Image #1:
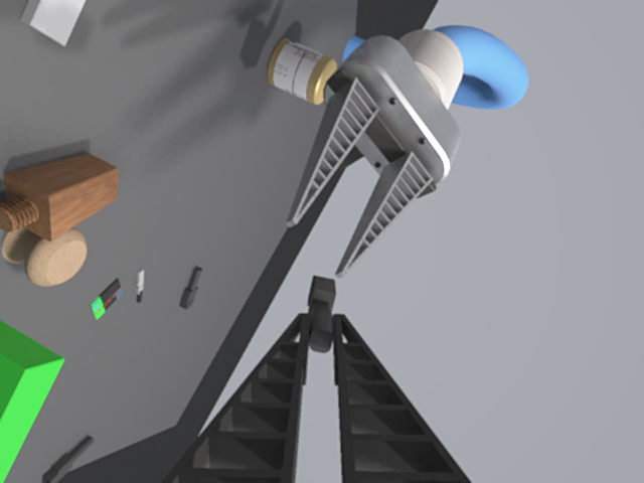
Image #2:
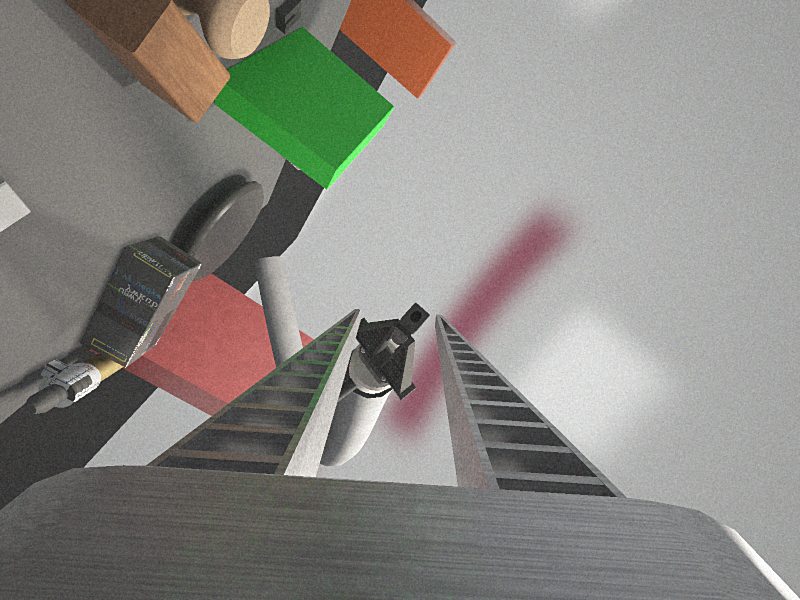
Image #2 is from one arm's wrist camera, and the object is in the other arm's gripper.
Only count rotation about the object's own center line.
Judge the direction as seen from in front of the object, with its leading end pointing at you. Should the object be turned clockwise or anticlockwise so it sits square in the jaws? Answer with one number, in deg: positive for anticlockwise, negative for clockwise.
-11

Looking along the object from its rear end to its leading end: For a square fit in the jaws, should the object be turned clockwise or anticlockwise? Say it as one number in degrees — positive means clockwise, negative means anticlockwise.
-11

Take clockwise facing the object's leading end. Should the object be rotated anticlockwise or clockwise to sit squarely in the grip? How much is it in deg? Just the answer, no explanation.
Clockwise, 11°
